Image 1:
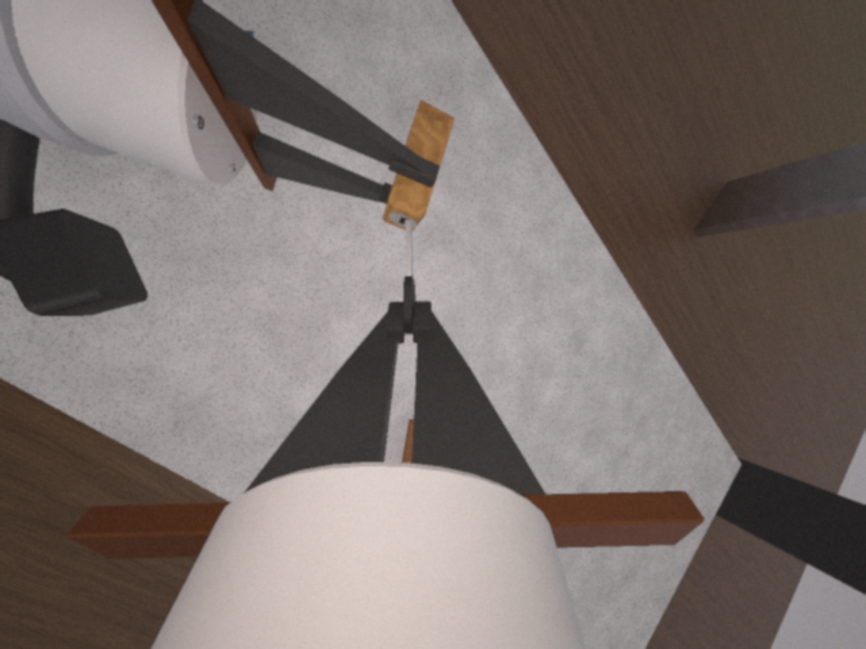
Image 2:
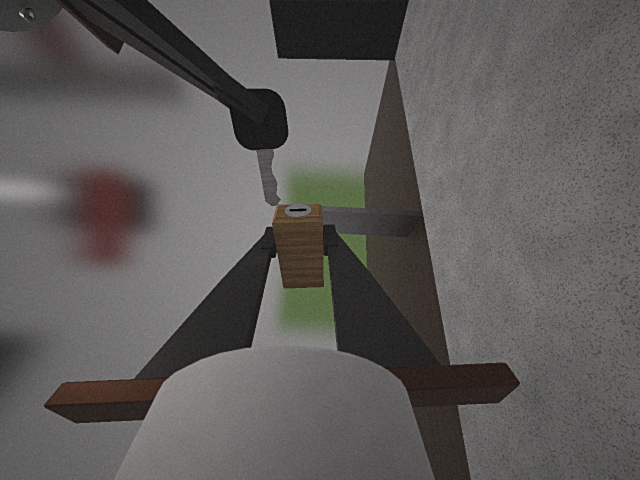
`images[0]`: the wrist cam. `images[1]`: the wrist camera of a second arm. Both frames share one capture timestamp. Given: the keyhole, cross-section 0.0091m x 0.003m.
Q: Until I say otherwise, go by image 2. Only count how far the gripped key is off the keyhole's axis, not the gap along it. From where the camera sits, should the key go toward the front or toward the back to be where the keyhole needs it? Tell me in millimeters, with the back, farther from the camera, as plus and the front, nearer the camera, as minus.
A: -3.1 mm
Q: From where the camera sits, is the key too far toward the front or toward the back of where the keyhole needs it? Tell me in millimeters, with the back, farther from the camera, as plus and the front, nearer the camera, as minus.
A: +3.1 mm
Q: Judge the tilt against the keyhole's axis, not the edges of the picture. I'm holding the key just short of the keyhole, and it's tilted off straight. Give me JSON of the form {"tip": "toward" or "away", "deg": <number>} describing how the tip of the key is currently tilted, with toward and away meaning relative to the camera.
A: {"tip": "toward", "deg": 18}
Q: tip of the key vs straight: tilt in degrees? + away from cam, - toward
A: -18°
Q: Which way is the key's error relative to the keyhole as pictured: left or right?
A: Left
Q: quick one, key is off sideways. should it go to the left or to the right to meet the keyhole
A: to the right
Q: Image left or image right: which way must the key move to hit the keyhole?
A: Image right
